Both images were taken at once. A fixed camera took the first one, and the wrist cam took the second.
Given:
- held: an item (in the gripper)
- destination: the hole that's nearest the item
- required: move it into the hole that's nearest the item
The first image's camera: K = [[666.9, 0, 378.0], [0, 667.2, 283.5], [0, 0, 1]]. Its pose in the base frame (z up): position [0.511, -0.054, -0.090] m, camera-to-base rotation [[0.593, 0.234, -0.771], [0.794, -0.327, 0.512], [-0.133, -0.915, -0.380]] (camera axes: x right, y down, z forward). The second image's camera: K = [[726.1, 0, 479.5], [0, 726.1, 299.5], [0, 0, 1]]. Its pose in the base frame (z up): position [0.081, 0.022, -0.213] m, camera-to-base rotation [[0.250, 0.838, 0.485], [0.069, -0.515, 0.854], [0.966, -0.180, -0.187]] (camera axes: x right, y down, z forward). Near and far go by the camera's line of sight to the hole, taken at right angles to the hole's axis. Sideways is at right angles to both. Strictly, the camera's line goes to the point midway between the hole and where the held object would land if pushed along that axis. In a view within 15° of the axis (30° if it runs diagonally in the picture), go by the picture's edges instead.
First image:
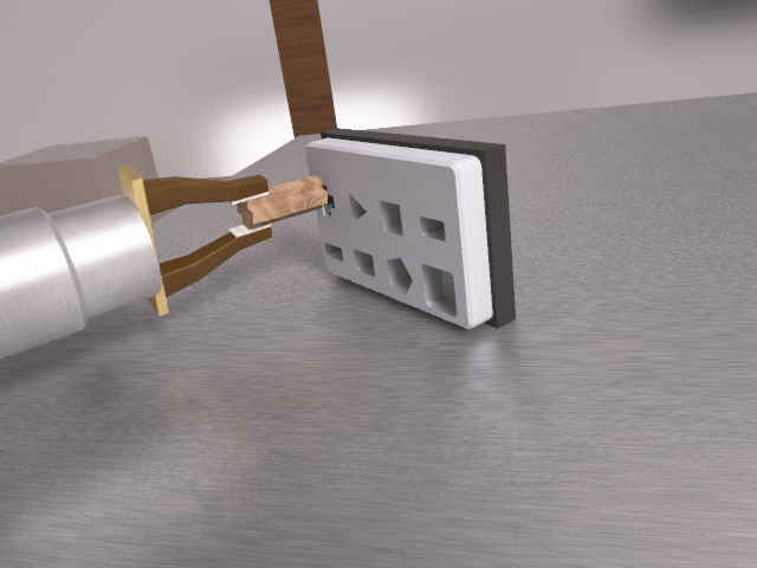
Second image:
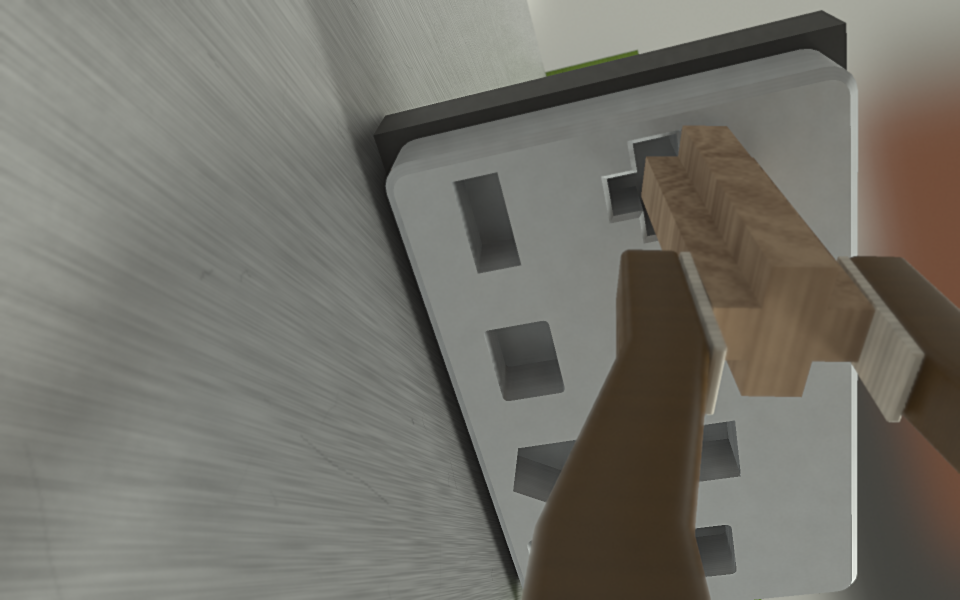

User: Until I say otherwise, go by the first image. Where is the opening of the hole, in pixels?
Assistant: (325, 200)

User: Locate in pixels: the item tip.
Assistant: (318, 191)

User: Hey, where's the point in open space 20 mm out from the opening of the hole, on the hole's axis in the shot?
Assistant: (298, 209)

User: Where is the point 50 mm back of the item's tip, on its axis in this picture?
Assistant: (250, 210)

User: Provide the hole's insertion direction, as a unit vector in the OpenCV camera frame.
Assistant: [0.79, -0.33, 0.51]

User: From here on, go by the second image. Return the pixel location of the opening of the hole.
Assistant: (662, 188)

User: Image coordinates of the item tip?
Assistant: (696, 177)

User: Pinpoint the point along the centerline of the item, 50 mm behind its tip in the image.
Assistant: (778, 318)

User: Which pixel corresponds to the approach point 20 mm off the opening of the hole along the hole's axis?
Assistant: (678, 233)

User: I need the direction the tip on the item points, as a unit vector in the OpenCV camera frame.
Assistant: [0.04, -0.52, 0.85]

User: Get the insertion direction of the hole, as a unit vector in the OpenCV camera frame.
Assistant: [0.07, -0.52, 0.85]

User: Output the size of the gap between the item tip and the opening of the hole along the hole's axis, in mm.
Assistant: 2.2 mm

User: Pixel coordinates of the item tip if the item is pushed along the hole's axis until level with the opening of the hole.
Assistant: (694, 172)

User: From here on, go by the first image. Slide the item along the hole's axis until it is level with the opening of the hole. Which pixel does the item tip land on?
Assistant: (321, 190)

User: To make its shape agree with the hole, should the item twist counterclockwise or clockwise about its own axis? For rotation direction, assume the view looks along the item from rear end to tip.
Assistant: Counterclockwise

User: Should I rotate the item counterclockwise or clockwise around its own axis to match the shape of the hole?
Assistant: Counterclockwise

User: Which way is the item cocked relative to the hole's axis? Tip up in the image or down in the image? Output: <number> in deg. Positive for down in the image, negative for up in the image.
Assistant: 1

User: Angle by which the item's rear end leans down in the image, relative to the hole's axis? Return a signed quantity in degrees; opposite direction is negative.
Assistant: -1

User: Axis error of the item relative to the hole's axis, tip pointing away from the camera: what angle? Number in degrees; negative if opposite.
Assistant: 1

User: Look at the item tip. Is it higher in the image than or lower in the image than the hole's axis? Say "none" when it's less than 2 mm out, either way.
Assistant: Higher

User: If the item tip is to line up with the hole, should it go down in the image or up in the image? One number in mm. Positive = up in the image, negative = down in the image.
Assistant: -6.8

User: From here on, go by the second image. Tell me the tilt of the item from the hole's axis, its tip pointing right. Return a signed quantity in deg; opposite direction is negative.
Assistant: -1

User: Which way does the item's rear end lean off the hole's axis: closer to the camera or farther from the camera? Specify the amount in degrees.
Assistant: Farther, 1 deg

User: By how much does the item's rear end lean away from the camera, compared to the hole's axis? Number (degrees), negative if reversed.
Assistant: 1
